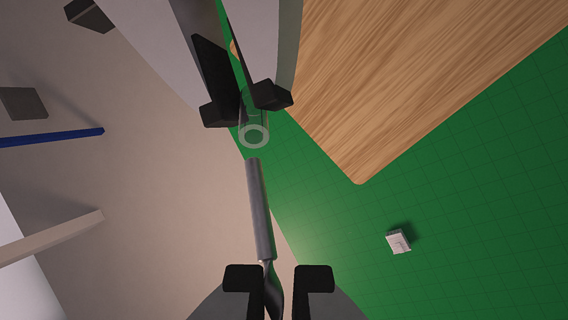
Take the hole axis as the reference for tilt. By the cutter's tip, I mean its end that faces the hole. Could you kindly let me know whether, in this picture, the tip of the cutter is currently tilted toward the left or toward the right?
The tip is tilted toward the left.
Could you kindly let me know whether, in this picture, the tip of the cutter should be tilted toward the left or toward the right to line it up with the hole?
The tip should be tilted toward the right.
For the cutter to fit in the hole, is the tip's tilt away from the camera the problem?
No
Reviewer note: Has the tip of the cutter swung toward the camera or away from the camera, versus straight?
The tip has swung 18° toward the camera.
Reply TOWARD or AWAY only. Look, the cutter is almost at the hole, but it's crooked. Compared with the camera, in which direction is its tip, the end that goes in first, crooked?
TOWARD
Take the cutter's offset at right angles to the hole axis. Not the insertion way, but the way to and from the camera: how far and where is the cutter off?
3.1 mm too far from the camera
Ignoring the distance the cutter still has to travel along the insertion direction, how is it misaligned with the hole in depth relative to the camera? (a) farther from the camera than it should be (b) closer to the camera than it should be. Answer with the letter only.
a
